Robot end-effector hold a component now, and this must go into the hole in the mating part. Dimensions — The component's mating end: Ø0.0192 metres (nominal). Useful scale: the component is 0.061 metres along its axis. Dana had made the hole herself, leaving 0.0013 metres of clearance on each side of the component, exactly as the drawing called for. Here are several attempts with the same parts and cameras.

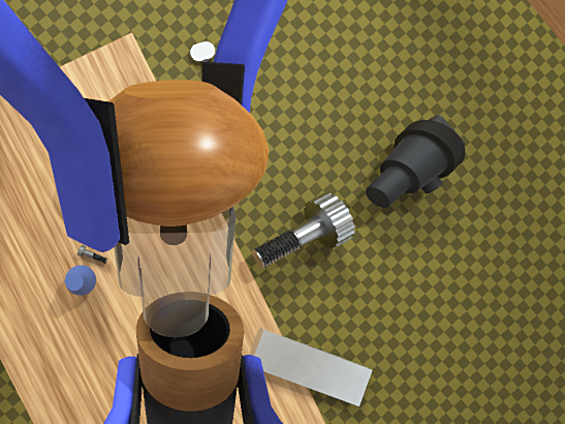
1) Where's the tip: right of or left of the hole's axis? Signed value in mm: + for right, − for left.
-4.0
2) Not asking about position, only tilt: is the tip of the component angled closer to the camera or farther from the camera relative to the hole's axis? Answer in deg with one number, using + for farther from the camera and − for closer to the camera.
0
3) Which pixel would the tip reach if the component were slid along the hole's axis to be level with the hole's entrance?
(175, 320)

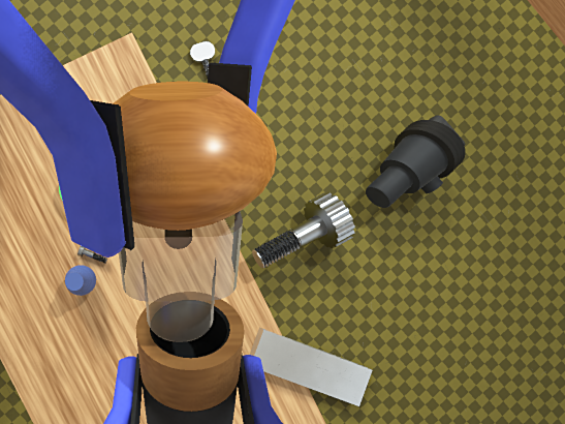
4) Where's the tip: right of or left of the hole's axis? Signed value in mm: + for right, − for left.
-2.8
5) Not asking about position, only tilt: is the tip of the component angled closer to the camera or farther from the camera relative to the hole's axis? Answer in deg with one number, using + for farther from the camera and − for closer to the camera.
0
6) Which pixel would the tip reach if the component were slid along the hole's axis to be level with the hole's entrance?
(180, 324)

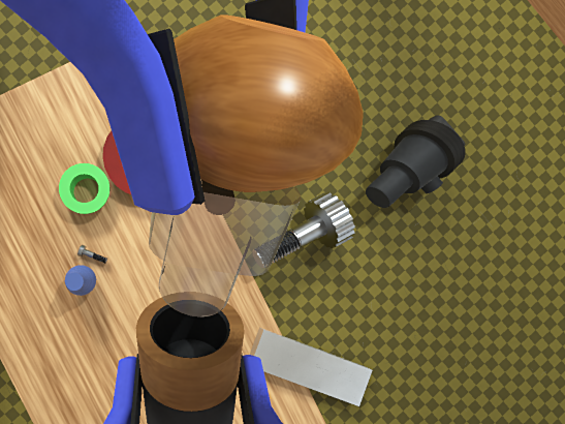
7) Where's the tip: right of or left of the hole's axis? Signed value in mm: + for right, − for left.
0.9
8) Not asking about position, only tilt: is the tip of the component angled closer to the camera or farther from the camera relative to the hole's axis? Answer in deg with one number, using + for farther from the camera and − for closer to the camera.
2
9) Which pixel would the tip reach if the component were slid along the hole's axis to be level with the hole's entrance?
(192, 327)
